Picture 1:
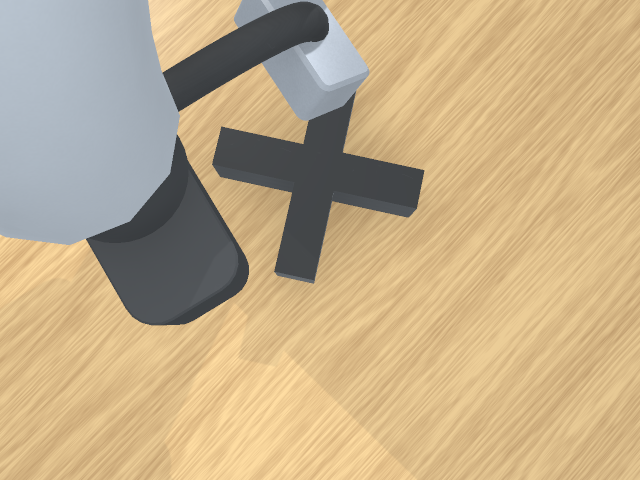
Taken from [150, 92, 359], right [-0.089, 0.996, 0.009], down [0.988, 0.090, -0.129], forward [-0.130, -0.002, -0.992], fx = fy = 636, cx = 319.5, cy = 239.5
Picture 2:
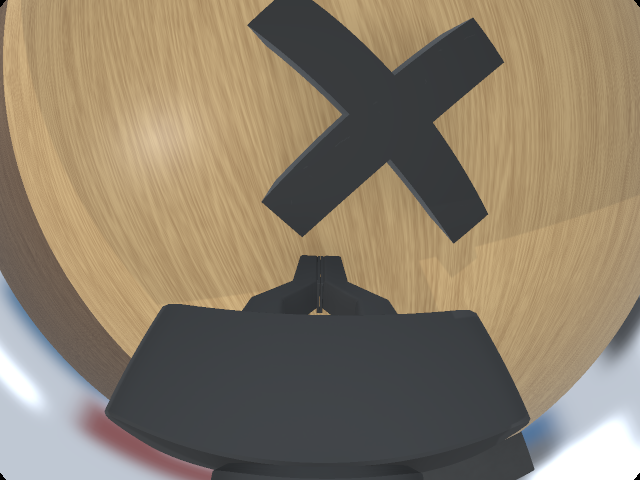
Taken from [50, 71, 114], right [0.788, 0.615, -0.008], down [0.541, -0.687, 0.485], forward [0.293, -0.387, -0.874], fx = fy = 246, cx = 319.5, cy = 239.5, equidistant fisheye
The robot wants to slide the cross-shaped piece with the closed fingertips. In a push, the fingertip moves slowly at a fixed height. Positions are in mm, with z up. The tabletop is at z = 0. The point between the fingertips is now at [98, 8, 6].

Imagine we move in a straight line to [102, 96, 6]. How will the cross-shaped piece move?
It slides, and turns counterclockwise by about 35° (seen from above).

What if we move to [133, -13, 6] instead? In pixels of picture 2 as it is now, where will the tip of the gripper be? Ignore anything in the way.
[342, 318]
